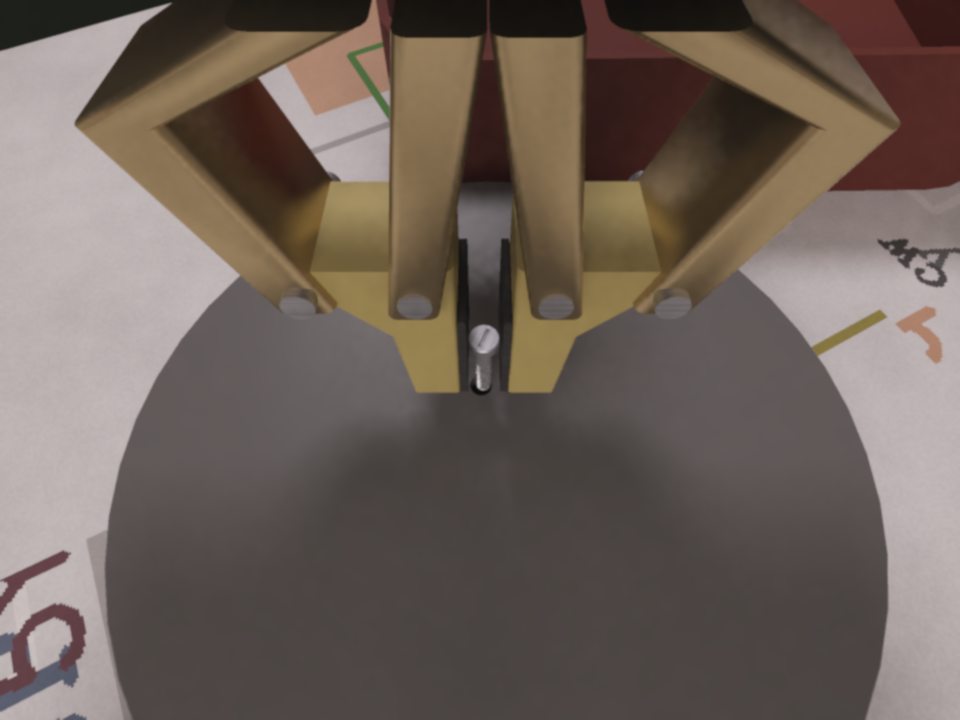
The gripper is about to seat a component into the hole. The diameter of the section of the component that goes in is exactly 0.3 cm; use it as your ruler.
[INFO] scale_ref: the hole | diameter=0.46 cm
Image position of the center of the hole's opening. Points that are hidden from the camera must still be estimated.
[481, 385]
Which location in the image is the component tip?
[483, 383]
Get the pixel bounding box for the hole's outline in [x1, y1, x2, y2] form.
[470, 375, 492, 395]
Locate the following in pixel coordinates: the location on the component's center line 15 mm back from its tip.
[483, 348]
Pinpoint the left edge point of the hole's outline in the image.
[470, 385]
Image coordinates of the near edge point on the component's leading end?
[483, 390]
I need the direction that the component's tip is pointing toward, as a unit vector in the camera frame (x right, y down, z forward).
[0.00, 0.46, 0.89]
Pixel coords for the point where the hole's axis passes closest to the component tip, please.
[481, 381]
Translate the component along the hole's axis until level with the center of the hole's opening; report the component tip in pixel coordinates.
[483, 387]
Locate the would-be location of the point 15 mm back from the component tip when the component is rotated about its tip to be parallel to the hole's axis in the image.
[483, 348]
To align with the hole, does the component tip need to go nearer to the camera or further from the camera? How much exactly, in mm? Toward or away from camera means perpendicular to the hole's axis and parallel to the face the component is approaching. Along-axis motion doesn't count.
Further, 0.6 mm
